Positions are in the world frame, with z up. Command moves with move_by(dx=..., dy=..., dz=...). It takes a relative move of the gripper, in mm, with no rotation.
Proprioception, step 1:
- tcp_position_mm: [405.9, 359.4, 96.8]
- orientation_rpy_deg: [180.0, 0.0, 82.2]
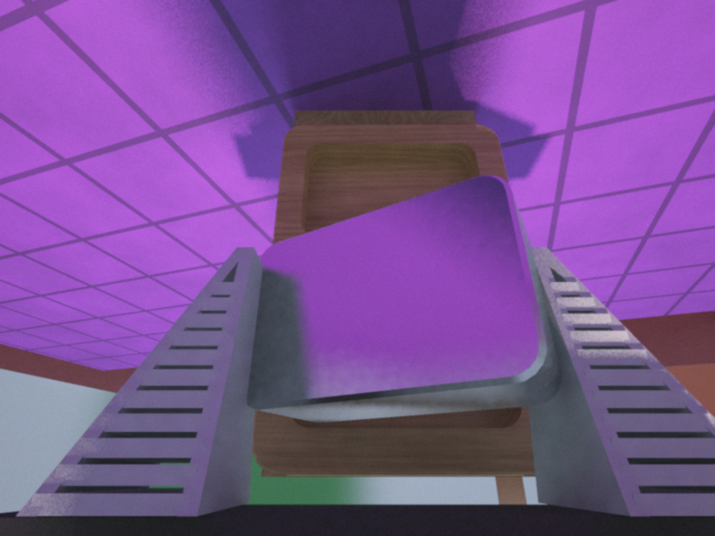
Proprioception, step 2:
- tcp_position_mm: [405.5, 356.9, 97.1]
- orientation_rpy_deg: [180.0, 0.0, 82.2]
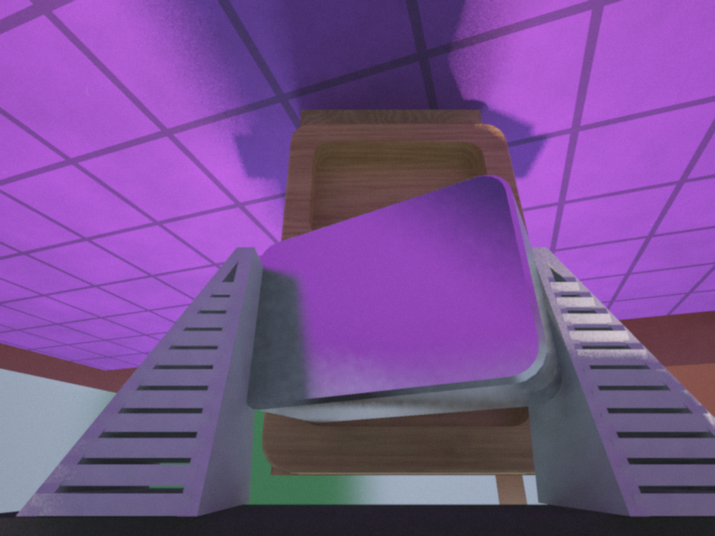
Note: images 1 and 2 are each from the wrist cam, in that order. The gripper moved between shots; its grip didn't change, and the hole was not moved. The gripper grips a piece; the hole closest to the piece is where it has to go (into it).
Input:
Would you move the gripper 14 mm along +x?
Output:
move_by(dx=14.0, dy=0.0, dz=0.0)
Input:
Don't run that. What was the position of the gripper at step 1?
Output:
[405.9, 359.4, 96.8]
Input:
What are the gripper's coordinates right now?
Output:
[405.5, 356.9, 97.1]
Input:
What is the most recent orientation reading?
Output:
[180.0, 0.0, 82.2]
